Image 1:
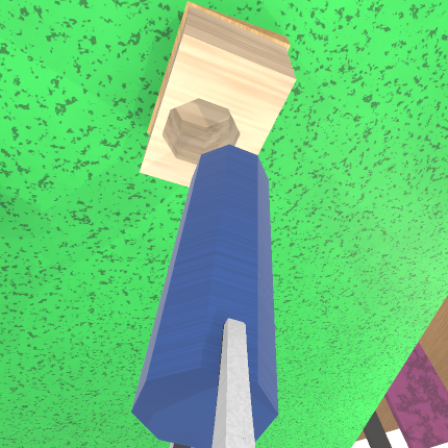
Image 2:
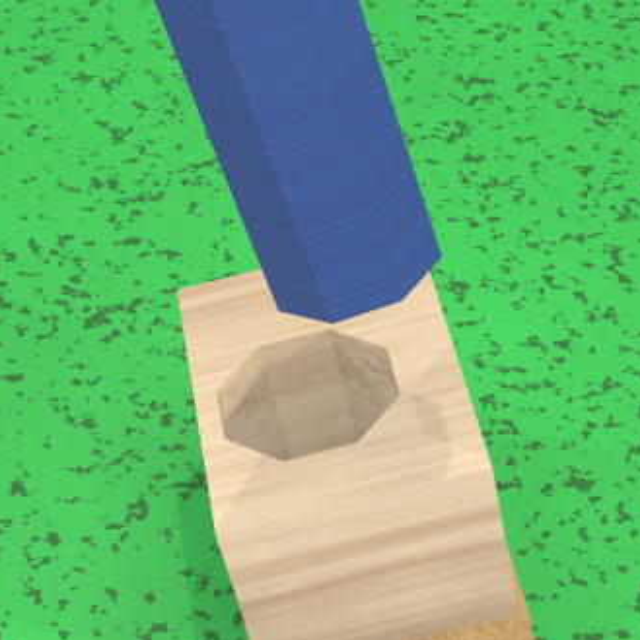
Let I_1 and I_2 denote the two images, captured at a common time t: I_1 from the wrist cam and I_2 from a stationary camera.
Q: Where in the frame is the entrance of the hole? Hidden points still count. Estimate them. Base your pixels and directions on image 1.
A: (201,134)

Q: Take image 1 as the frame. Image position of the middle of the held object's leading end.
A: (230,179)

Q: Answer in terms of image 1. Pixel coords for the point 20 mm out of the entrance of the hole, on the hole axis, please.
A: (199,153)

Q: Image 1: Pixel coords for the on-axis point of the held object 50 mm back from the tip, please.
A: (223,238)

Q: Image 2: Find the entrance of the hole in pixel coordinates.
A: (306,392)

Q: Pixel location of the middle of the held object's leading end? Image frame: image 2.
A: (354,264)

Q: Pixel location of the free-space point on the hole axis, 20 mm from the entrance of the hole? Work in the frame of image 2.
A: (289,329)

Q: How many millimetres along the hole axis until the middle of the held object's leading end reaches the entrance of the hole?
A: 34.2 mm

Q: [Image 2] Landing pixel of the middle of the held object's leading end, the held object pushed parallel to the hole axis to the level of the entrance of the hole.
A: (380,376)

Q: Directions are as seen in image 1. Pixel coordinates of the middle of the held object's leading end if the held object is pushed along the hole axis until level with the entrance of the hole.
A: (229,145)

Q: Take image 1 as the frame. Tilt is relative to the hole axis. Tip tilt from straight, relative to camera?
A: 5.5° away from the camera.

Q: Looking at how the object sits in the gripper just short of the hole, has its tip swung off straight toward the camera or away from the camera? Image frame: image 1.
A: Its tip has swung 5.5° away from the camera.

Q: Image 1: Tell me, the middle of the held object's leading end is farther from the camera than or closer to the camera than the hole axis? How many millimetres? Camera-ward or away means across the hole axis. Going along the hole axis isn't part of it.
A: farther, 6.3 mm

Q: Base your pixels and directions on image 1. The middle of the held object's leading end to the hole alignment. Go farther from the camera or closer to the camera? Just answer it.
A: closer

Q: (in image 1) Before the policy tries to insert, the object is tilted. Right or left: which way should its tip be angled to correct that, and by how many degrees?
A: Left, 4.0 degrees

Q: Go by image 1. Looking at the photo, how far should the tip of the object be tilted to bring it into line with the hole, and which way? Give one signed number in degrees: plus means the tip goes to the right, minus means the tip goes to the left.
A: -4.0°

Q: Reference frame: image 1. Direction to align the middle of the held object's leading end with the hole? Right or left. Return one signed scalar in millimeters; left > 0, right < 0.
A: 16.6

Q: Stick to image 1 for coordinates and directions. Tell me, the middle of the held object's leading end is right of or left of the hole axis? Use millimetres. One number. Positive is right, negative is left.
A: 16.6
